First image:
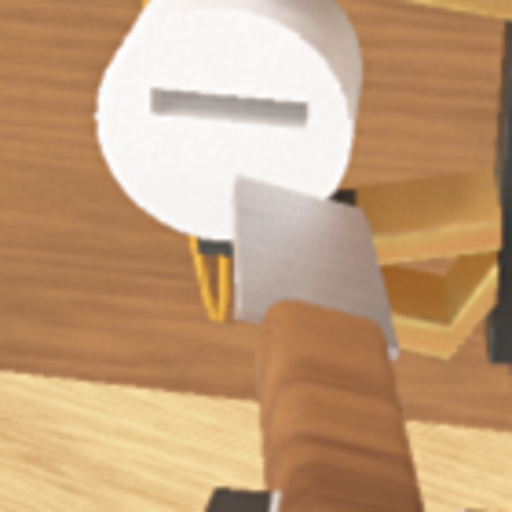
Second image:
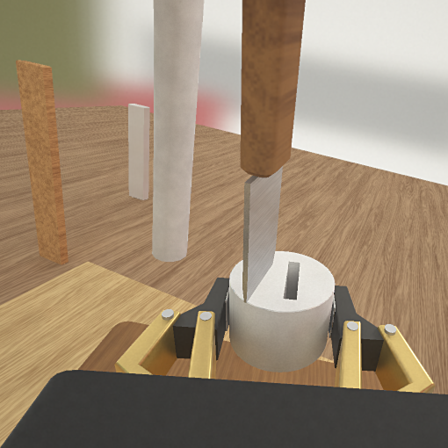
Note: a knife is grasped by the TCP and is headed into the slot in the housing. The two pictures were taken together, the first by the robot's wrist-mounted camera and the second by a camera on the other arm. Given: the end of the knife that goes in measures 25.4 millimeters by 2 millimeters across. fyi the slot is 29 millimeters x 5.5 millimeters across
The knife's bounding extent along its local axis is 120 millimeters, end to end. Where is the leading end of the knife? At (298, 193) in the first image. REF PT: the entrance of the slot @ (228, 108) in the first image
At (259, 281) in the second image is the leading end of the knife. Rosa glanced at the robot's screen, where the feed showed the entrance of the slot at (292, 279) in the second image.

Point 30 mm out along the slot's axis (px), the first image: (201, 179)
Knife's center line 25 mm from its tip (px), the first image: (307, 256)
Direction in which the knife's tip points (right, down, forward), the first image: [-0.14, -0.44, 0.89]
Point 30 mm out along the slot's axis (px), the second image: (297, 217)
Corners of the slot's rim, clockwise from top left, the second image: (288, 261), (300, 262), (296, 300), (283, 298)
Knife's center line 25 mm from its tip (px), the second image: (262, 231)
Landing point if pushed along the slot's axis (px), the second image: (258, 295)
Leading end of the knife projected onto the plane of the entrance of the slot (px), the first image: (302, 178)

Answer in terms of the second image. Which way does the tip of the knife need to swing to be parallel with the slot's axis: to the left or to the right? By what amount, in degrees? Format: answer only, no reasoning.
1.1° right

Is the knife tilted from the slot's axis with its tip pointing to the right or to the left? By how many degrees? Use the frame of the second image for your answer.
1.1° left

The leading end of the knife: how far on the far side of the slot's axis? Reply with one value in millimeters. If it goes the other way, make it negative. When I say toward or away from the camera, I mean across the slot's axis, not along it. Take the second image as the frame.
-13.1

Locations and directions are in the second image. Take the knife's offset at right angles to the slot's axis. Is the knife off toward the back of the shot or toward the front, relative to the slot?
Toward the front

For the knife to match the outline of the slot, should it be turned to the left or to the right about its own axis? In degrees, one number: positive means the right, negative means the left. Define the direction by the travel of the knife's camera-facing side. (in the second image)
16.3

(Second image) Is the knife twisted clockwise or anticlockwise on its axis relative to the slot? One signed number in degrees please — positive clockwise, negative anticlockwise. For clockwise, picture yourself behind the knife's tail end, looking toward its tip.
16.3

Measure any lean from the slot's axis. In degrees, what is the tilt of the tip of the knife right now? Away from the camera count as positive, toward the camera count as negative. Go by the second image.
+9.6°

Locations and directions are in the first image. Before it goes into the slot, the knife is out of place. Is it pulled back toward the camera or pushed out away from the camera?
Pushed out

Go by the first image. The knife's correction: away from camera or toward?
Toward the camera.

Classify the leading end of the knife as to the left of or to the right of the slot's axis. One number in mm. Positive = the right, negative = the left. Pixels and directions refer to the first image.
16.6
